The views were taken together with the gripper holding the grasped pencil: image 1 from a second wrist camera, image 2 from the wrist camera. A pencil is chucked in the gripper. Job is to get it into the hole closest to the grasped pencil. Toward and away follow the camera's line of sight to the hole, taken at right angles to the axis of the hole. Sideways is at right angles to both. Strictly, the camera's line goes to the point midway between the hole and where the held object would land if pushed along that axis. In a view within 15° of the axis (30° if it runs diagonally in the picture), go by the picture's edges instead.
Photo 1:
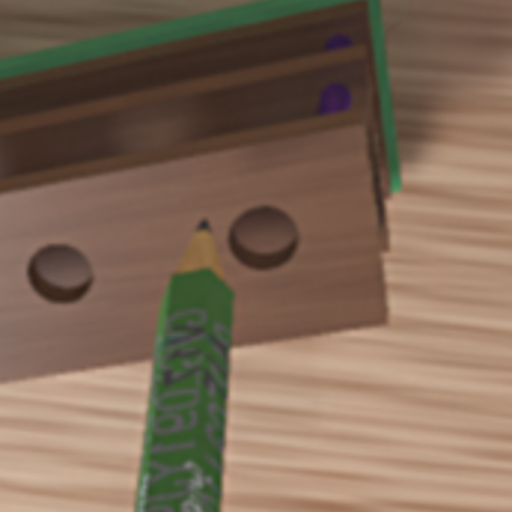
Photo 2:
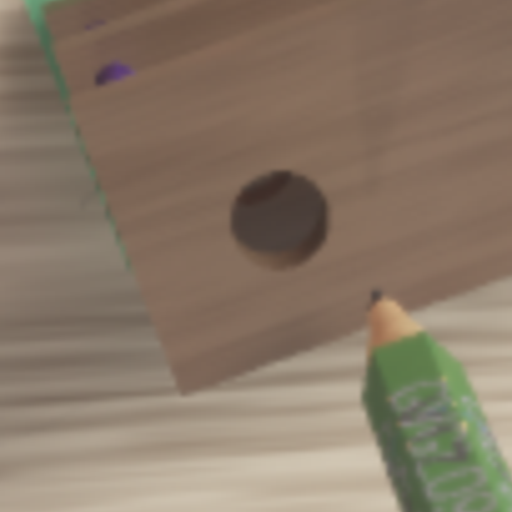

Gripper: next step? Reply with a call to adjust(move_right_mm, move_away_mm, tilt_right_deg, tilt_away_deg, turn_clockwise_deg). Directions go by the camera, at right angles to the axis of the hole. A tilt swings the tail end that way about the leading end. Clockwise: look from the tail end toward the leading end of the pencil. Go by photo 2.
adjust(-5.7, -9.8, 3, 0, 0)

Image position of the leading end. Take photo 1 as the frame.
[204, 221]

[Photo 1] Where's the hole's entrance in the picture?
[263, 238]

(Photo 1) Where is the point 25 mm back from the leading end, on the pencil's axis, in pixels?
[196, 302]

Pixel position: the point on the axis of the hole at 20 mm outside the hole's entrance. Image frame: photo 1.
[255, 303]

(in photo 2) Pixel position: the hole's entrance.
[280, 221]

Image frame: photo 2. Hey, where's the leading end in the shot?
[376, 293]

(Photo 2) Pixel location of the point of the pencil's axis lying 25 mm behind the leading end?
[411, 383]

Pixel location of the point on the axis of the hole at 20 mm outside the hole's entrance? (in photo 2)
[309, 280]

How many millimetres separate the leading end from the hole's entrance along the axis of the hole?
8.1 mm

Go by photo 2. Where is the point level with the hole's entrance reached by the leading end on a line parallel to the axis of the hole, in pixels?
[362, 269]

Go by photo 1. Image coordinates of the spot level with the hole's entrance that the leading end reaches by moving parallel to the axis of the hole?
[209, 197]
